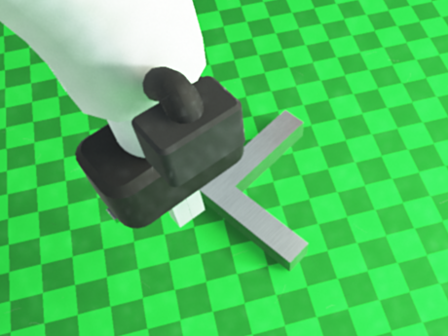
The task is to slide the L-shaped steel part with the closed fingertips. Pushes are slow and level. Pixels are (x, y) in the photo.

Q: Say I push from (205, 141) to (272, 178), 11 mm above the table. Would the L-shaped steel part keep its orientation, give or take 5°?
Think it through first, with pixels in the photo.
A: In the photo, it goes mostly right.
The center of mass is at (256, 187).
The push's line passes above the center of mass.
Pushing right, above the center of mass, turns it clockwise.
Answer: No
